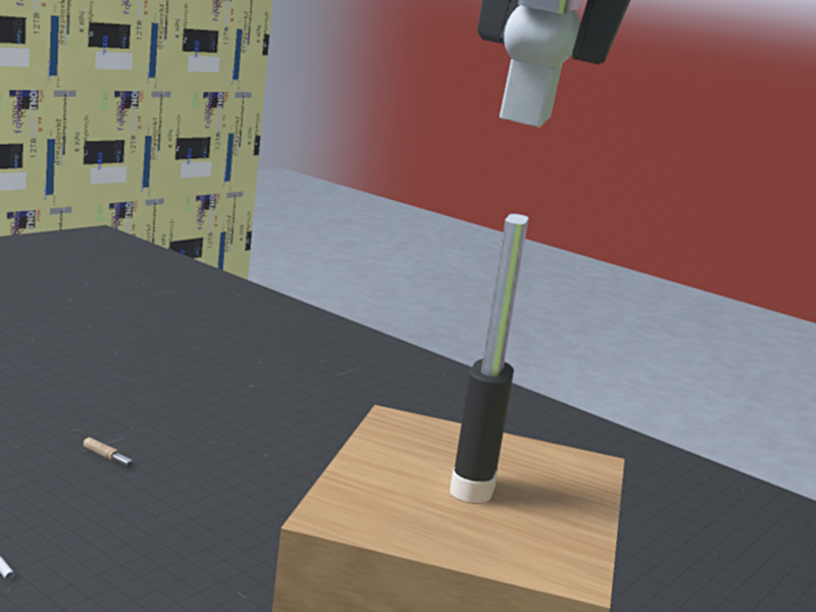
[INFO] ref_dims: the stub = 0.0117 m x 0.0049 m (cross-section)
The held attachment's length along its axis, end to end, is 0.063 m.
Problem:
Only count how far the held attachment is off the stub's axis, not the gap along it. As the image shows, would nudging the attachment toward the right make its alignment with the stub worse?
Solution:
No

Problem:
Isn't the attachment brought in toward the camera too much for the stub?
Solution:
No

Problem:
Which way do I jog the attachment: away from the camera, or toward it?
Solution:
toward

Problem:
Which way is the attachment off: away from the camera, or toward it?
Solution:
away

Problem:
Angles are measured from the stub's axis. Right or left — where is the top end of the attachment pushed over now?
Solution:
It is pushed over to the right.

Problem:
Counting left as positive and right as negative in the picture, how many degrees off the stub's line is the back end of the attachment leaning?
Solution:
-3°

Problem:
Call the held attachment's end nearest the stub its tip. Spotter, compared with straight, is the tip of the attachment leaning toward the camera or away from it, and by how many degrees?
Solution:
Away from the camera, 5°
